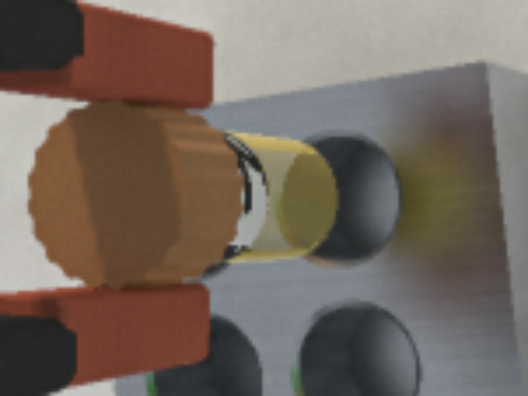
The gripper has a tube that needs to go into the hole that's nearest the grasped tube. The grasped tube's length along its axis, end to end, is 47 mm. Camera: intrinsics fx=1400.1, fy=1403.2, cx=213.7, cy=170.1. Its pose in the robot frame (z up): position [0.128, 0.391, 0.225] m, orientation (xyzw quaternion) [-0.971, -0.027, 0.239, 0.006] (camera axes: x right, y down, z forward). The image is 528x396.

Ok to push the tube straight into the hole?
Yes. It's lined up and straight, so push it straight in.
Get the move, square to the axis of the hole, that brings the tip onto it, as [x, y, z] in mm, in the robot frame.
[0.7, 0.2, 0.0]
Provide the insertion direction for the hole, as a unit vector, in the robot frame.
[0.00, 0.00, -1.00]
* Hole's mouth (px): x=336, y=199
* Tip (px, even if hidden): x=284, y=199
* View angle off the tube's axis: 25 deg
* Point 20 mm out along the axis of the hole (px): x=279, y=198
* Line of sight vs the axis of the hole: 23 deg
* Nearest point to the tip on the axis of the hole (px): x=289, y=198
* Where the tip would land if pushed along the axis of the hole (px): x=332, y=199
